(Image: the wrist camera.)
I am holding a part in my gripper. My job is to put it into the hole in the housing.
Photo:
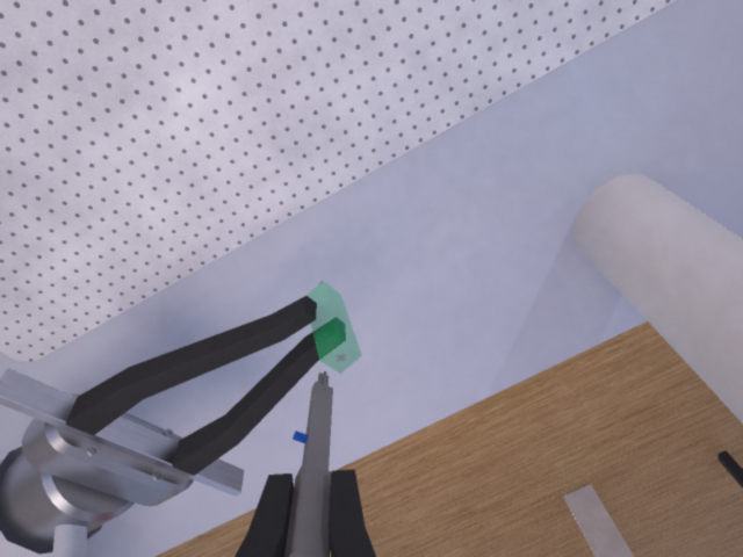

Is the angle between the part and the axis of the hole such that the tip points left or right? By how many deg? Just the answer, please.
9° right

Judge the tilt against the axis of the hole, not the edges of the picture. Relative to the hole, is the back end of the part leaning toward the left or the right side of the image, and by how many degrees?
Toward the left side, 9 degrees

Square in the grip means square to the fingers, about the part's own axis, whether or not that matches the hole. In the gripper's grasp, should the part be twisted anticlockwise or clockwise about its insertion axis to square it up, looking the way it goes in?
Anticlockwise

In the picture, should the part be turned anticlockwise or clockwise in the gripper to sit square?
anticlockwise

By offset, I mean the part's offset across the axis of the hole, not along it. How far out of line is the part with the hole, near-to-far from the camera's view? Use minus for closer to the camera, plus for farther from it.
+4.7 mm

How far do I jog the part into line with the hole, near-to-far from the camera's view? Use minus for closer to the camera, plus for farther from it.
-4.7 mm

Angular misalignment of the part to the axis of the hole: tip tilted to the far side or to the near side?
Far side

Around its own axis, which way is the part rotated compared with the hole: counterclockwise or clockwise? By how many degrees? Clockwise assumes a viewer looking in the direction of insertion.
Can't tell exactly from this view: somewhere between 4° counterclockwise and 41° counterclockwise. A closer look or another angle would help.

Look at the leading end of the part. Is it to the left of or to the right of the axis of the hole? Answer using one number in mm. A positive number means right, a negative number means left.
-7.3

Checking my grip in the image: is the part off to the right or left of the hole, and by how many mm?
Left, 7.3 mm
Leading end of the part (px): [323, 375]
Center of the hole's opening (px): [341, 358]
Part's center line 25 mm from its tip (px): [319, 418]
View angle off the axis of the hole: 43°
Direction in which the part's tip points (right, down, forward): [-0.04, -0.34, 0.94]

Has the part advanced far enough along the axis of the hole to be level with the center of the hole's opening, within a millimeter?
Yes
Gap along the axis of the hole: 1.0 mm
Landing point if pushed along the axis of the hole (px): [323, 373]
